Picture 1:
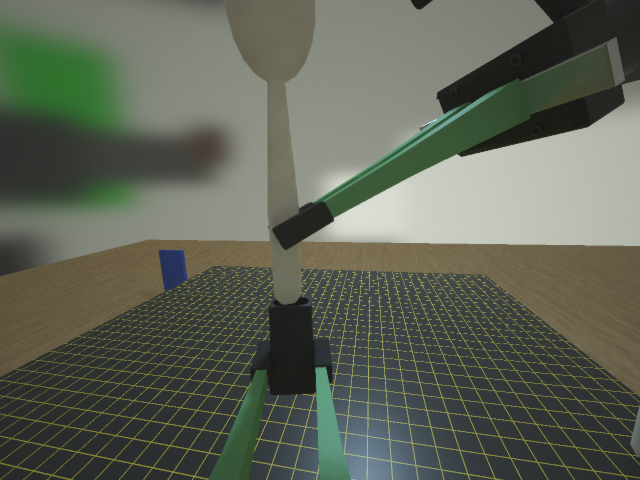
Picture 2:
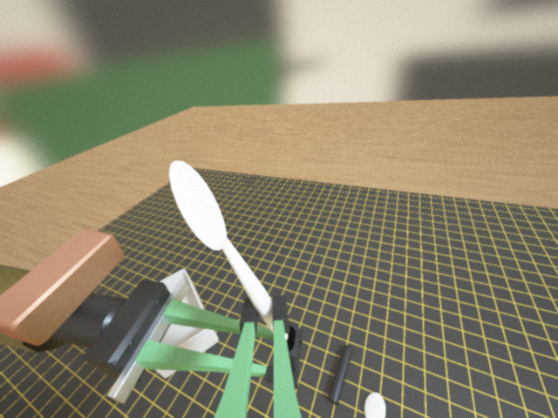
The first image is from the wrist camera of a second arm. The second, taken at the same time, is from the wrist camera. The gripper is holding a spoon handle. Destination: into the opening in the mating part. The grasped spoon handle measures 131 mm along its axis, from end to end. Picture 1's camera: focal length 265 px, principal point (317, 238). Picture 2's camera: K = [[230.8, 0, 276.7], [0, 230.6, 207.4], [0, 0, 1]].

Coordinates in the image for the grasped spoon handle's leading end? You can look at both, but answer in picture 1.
(288, 301)

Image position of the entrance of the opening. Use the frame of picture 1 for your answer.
(291, 301)

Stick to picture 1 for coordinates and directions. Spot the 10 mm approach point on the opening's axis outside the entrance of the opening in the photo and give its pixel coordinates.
(290, 281)

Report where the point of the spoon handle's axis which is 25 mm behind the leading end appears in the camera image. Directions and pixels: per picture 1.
(285, 253)

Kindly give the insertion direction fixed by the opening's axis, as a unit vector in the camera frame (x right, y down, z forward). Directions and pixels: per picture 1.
[0.03, 0.99, 0.13]

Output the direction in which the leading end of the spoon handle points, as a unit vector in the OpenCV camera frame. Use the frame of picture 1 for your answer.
[0.00, 0.92, 0.39]

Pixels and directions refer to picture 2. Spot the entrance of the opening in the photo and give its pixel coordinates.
(286, 337)

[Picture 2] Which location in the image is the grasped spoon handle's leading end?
(284, 335)

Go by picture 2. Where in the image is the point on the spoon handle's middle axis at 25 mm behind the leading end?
(271, 315)

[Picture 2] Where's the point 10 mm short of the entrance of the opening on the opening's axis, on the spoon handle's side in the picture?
(286, 330)

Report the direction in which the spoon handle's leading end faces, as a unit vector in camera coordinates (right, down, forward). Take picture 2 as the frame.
[0.32, 0.77, 0.54]

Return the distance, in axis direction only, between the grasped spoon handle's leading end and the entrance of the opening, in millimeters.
0.8

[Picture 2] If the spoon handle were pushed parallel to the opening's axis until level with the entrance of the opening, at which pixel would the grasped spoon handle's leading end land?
(284, 335)

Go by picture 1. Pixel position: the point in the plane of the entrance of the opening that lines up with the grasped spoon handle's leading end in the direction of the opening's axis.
(288, 303)

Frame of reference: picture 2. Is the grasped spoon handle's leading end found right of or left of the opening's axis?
Left

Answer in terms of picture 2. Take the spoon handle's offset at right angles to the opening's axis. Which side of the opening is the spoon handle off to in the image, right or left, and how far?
Left, 1.7 mm

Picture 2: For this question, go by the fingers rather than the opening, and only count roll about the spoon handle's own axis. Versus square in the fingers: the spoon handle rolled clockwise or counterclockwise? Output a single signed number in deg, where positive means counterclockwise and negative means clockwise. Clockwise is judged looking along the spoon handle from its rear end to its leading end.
0

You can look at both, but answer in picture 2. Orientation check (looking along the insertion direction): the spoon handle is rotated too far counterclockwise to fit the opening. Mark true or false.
True

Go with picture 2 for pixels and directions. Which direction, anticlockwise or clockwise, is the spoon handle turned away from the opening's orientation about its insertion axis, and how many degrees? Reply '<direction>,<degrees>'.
anticlockwise,14

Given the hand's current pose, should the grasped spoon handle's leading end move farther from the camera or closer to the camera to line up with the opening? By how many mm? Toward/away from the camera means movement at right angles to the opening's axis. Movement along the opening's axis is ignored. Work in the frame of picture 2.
1.5 mm closer

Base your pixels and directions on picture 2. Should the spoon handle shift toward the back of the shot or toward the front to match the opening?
Toward the front

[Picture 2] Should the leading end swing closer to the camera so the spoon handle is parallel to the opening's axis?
No

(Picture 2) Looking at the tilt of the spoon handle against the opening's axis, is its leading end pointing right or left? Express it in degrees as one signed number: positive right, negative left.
+15

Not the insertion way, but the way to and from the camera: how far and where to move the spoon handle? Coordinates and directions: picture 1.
1.9 mm farther from the camera
